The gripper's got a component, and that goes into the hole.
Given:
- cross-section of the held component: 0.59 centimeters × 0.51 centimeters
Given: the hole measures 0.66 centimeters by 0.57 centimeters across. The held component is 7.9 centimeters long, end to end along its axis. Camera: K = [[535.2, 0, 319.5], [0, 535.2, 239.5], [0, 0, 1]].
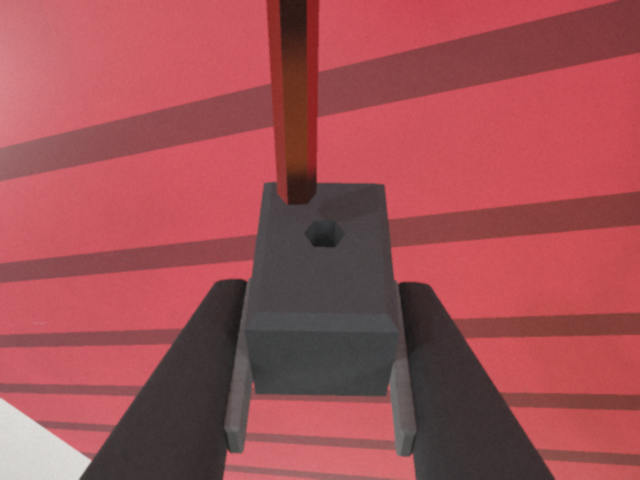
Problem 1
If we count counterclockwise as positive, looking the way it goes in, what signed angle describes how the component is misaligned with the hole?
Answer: 4°

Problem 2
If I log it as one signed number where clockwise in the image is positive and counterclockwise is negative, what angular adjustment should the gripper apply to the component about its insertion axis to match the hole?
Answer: 4°

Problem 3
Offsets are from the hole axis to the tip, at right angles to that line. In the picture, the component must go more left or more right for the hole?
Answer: More right

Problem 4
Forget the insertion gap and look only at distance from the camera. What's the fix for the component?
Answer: Move it toward the camera.

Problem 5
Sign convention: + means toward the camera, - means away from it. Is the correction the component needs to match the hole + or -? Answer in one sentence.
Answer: The correction is +.
